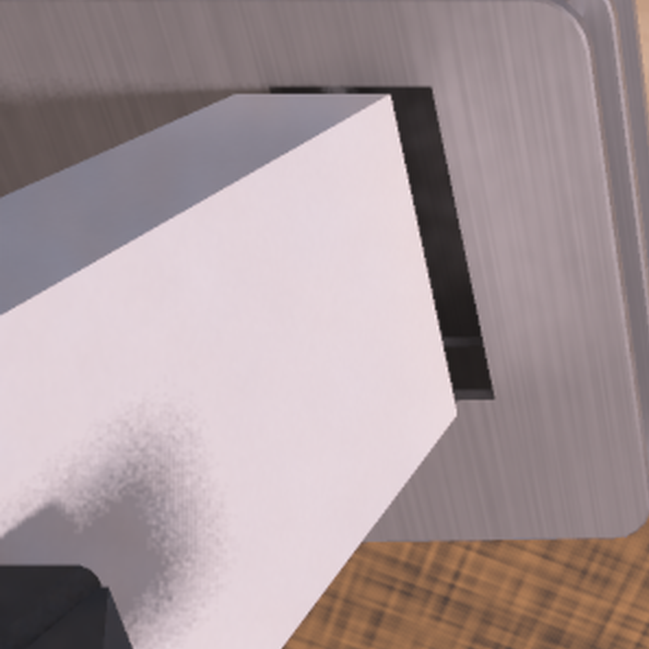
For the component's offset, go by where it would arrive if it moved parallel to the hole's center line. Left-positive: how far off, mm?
3 mm

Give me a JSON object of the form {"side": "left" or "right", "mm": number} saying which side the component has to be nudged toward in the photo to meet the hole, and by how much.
{"side": "right", "mm": 3}

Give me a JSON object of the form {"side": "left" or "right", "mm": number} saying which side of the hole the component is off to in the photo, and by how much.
{"side": "left", "mm": 3}

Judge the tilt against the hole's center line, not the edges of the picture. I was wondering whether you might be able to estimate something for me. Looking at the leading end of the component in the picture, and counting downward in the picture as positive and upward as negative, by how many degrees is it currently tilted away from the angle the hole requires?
+3°

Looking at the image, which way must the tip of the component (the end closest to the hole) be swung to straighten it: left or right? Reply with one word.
left
